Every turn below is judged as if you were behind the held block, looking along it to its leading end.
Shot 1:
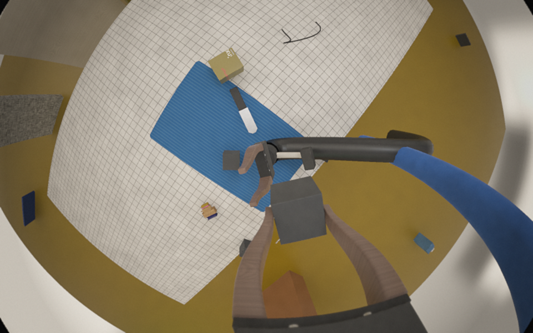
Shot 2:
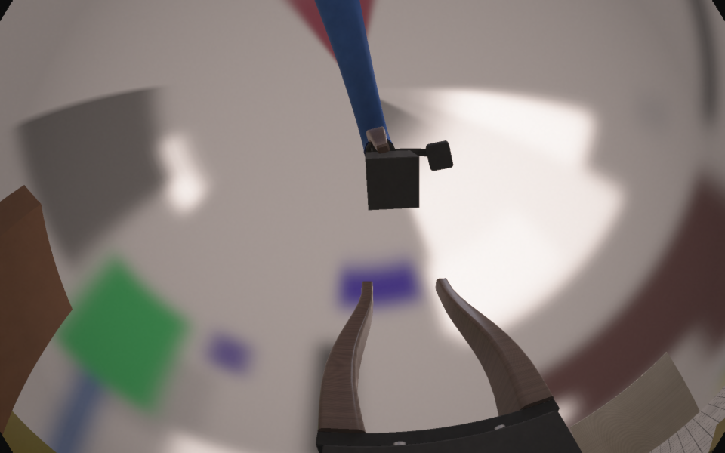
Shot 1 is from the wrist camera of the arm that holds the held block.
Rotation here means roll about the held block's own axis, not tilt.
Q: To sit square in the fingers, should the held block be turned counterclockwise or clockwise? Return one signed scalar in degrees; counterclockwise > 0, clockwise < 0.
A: -12
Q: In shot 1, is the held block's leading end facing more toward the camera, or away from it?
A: away
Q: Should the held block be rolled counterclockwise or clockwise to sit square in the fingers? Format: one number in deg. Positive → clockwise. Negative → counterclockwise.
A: 12
